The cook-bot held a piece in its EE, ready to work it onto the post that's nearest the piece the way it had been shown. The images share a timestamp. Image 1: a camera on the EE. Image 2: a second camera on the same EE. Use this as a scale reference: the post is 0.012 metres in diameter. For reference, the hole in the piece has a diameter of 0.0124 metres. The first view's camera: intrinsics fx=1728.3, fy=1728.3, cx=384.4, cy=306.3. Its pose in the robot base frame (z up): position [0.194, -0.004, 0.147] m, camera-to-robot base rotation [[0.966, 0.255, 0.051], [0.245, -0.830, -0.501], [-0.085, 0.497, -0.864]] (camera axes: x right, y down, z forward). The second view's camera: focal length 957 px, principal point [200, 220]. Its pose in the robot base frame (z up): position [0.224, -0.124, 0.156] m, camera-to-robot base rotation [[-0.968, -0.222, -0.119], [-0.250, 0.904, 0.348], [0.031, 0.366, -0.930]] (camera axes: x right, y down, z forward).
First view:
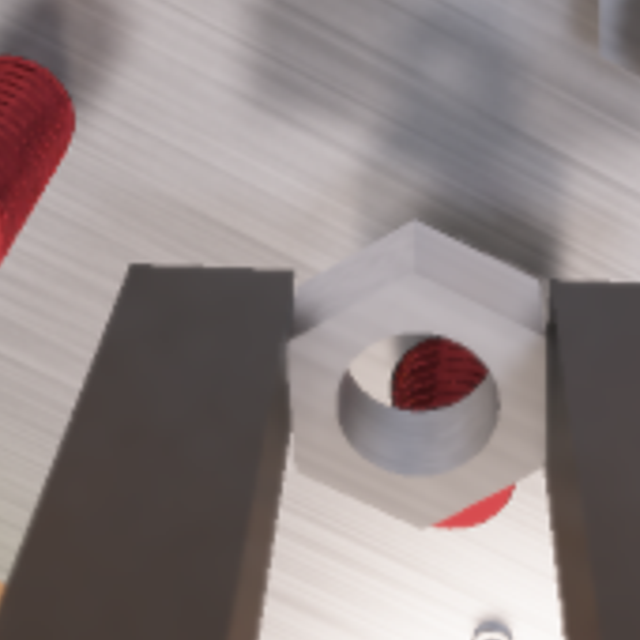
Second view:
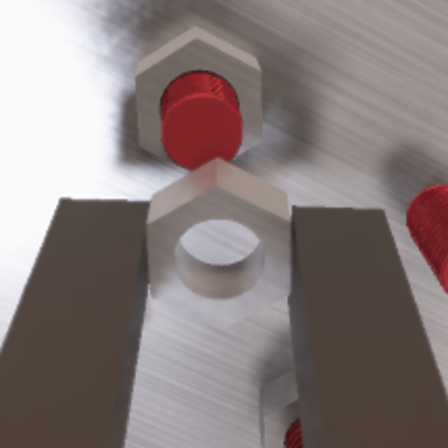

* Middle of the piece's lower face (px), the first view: [419, 344]
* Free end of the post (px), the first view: [448, 477]
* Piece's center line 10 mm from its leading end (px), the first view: [417, 404]
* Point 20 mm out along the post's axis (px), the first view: [434, 632]
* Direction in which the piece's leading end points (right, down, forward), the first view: [0.03, -0.43, 0.90]
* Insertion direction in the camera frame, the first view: [0.09, -0.50, 0.86]
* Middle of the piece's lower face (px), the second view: [219, 227]
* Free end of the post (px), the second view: [202, 134]
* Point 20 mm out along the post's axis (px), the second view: [207, 180]
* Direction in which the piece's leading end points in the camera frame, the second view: [0.03, -0.43, 0.90]
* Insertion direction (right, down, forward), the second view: [-0.03, -0.37, 0.93]
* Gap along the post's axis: 1 mm
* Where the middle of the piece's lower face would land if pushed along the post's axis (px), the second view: [219, 224]
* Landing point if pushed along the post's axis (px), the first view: [420, 337]

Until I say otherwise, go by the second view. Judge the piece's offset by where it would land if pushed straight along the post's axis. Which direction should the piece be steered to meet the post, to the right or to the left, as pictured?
It should be steered to the left.

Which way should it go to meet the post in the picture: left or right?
Left

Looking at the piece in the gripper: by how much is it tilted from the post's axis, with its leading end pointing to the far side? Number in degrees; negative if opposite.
-3.8

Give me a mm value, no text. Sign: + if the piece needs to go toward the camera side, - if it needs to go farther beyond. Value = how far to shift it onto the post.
14

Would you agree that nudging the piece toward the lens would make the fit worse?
No

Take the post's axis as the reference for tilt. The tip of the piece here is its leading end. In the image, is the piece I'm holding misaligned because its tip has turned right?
Yes
